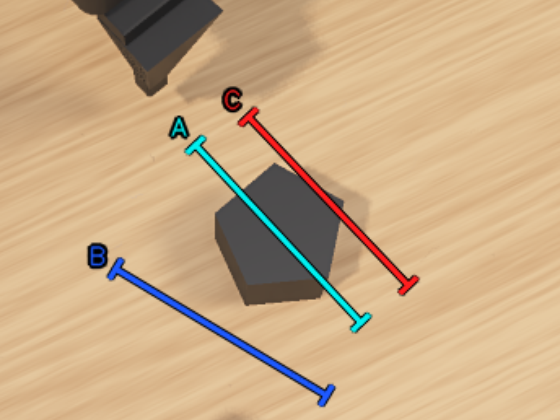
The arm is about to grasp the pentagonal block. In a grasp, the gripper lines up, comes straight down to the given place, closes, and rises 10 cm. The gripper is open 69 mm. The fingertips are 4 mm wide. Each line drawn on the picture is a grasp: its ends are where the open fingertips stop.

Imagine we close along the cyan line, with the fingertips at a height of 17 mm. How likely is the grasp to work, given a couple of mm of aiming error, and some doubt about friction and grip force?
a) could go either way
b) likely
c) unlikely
b
